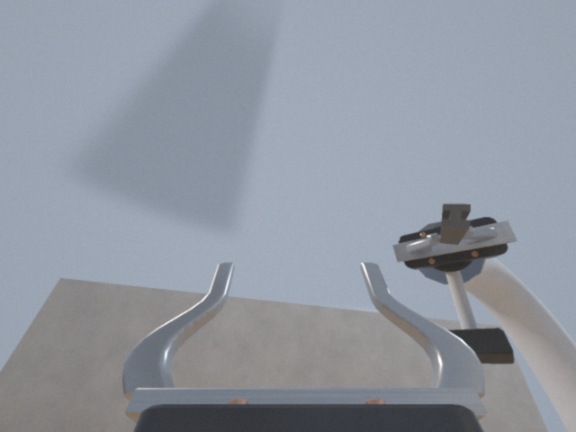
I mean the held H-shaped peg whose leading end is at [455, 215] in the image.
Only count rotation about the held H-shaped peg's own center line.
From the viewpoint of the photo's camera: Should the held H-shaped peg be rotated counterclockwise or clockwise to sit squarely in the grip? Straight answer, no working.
counterclockwise
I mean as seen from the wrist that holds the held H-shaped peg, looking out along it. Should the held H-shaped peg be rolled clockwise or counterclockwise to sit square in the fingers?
clockwise
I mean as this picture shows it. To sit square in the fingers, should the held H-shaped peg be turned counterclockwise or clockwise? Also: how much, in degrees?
counterclockwise, 20 deg
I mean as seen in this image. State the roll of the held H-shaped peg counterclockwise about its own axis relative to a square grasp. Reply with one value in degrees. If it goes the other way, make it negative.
-20
